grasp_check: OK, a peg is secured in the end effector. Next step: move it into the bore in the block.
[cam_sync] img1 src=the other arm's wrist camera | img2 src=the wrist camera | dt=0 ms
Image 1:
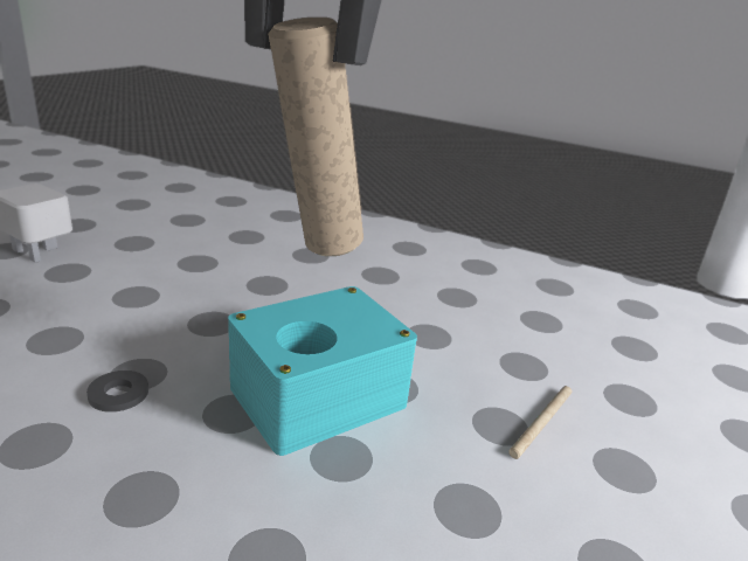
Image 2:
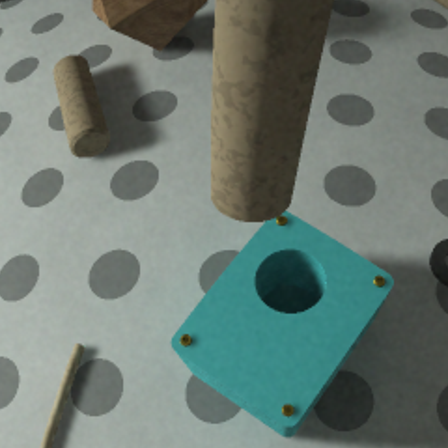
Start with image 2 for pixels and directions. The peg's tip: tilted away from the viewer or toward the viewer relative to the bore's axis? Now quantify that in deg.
toward, 11 degrees
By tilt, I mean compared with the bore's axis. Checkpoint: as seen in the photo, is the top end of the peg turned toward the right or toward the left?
right
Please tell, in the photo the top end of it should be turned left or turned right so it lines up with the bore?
left
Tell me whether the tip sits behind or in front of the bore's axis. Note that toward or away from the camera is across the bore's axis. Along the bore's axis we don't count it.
behind
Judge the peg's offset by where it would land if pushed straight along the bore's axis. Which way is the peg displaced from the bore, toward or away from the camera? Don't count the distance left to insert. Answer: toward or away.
away
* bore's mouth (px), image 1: [307, 337]
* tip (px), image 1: [334, 243]
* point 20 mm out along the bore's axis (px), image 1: [308, 299]
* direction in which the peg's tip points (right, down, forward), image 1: [0.08, 0.81, 0.57]
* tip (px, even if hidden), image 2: [251, 197]
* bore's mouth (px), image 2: [290, 280]
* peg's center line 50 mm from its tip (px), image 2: [267, 52]
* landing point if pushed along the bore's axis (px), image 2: [258, 270]
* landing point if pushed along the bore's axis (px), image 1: [327, 349]
